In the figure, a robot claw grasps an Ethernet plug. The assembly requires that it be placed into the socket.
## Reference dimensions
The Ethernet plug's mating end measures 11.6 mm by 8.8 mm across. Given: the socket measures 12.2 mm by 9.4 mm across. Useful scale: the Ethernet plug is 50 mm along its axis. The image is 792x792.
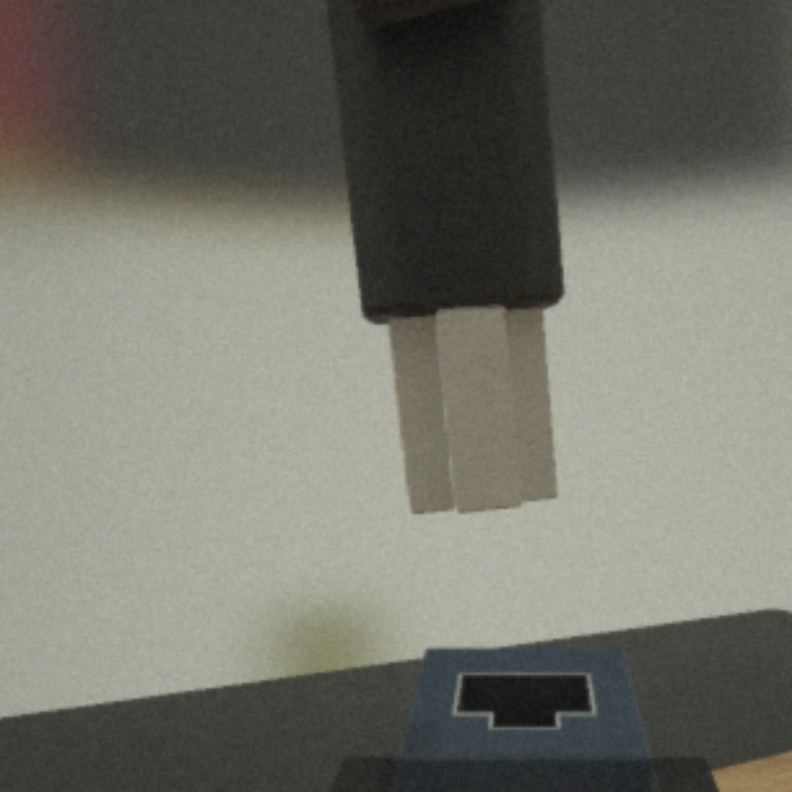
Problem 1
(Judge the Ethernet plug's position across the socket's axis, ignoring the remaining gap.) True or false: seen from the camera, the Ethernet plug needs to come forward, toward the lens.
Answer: False
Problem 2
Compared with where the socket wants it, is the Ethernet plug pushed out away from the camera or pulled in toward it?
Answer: Pulled in
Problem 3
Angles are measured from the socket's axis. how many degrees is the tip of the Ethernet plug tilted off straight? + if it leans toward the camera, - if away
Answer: +7.8°
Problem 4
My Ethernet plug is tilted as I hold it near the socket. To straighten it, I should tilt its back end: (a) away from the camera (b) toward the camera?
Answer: b
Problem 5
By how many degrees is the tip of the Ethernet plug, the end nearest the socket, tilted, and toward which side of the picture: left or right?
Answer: 4.8° to the right
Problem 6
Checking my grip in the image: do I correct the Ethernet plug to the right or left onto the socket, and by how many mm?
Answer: Right, 3.7 mm
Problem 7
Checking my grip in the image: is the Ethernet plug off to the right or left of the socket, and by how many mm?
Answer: Left, 3.7 mm
